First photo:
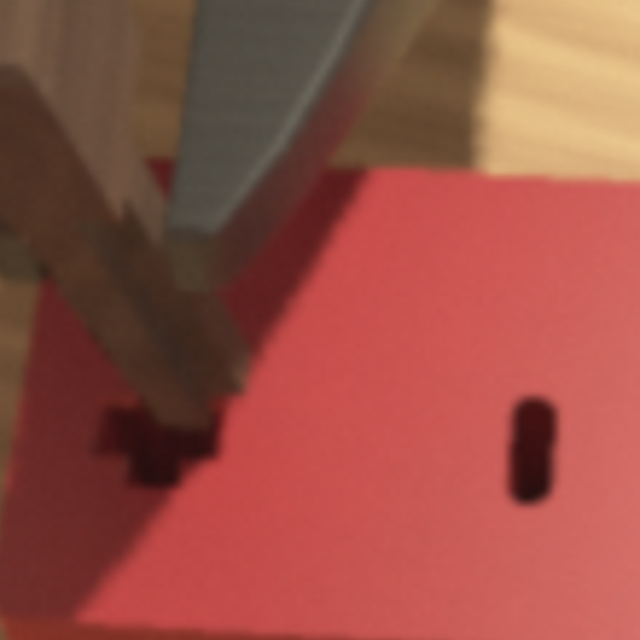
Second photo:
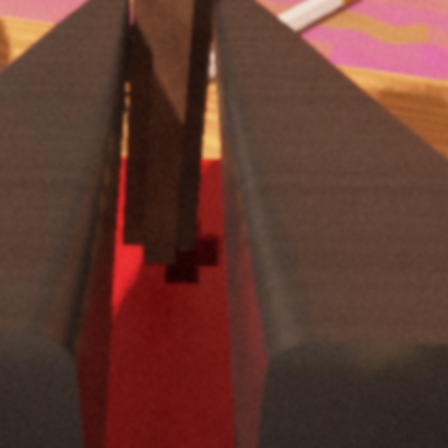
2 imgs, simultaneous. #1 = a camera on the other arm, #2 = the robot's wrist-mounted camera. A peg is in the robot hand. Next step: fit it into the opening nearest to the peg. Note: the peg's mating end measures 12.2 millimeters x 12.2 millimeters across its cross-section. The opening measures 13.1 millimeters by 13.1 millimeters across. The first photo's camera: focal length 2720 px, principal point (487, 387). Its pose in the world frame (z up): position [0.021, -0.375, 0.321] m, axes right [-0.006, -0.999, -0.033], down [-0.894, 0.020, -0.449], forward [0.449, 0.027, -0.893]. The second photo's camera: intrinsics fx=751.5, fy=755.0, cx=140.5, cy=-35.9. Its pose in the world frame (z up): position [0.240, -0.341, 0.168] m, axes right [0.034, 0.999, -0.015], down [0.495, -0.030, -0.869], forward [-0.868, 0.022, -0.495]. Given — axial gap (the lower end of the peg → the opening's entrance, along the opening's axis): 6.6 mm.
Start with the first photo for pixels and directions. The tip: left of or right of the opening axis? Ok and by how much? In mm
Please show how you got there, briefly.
Tip at (193, 373), opening at (159, 430)
Gap along the axis ≈ 6.6 mm
Pushed straight in, it lands at (201, 400)
Its miss has a component of 48.7 px right
Scale that way ≈ 9.3 px/mm
Offset = 48.7 / 9.3 = 5.2 mm
Answer: 5.2 mm right
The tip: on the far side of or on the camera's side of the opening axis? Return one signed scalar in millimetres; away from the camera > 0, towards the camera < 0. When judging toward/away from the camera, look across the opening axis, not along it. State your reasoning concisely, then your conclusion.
The first photo: tip at (193, 373), opening at (159, 430)
The second photo: tip at (157, 240), opening at (181, 249)
Let g be the gap along the axis, d the offset away from the first photo's camera, and s the offset to the right in the first photo
s ≈ 5.2 mm
In the first photo it looks 4.7 mm out along the axis: 0.46 g + 0.89 d - 0.02 s = 4.7
In the second photo it looks 1.3 mm out along the axis: 0.64 g - 0.71 d - 0.3 s = 1.3
Solving: g = 6.6 mm, d = 2.0 mm
Answer: 2.0
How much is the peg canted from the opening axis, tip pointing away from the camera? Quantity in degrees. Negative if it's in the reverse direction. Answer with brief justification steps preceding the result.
Tip at (193, 373)
50 mm back along its center line: (79, 198)
If it were straight, that would be at (120, 120)
The difference has a component of 58.9 px towards the camera
At about 9.46 px/mm, that's 58.9 / 9.46 = 6.2 mm
Its rear end leans asin(6.2 / 50) = 7° that way, so its tip points away from the camera
Answer: 7
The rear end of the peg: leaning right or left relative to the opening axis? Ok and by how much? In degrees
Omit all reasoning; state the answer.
6° left
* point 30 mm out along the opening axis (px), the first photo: (115, 297)
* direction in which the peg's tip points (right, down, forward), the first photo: [0.10, 0.31, 0.95]
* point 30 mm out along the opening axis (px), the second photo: (183, 119)
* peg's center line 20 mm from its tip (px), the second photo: (164, 139)
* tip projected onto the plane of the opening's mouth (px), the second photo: (157, 266)
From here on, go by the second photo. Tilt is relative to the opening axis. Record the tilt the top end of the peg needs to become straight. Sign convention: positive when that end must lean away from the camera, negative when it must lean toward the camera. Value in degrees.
-9°
